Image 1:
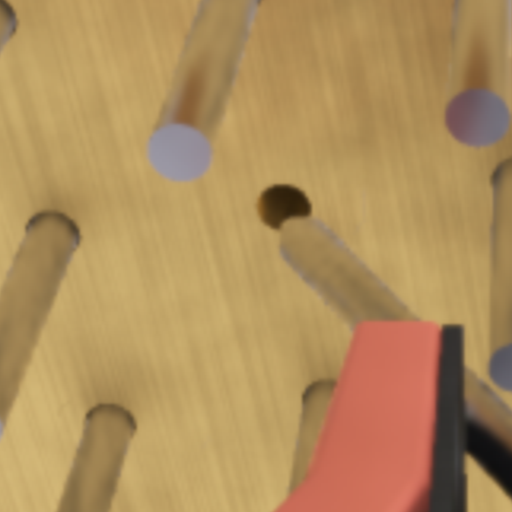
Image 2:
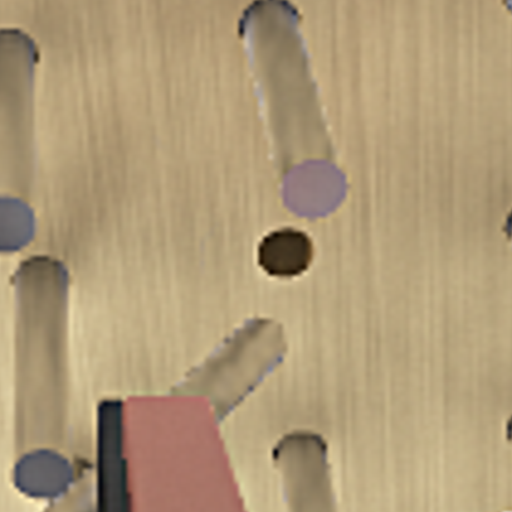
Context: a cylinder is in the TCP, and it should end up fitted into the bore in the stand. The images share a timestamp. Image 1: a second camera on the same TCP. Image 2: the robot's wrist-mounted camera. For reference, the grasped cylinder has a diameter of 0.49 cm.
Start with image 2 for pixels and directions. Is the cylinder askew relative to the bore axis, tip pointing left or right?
Right
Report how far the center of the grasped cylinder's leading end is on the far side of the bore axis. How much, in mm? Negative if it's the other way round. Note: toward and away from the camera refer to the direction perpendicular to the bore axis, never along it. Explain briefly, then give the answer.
Image 2: tip at (275, 328), bore at (285, 253)
Image 1: tip at (289, 227), bore at (284, 208)
Let g be the gap along the axis, d the offset away from image 2's camera, and s the offset to the right in image 2
s ≈ -2.3 mm
In image 2 it looks 6.4 mm out along the axis: 0.49 g + 0.87 d + 0.01 s = 6.4
In image 1 it looks 1.6 mm out along the axis: 0.5 g - 0.76 d + 0.42 s = 1.6
Solving: g = 8.8 mm, d = 2.4 mm
So: +2.4
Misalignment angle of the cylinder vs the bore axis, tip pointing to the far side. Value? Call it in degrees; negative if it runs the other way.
+10
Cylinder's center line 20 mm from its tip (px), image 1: (392, 332)
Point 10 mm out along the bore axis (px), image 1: (272, 261)
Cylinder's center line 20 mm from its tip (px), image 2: (171, 430)
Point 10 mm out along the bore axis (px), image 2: (298, 307)
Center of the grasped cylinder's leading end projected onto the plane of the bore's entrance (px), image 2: (265, 280)
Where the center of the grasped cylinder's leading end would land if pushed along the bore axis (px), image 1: (299, 181)
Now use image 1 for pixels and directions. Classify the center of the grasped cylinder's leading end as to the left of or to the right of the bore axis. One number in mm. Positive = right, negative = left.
+0.9
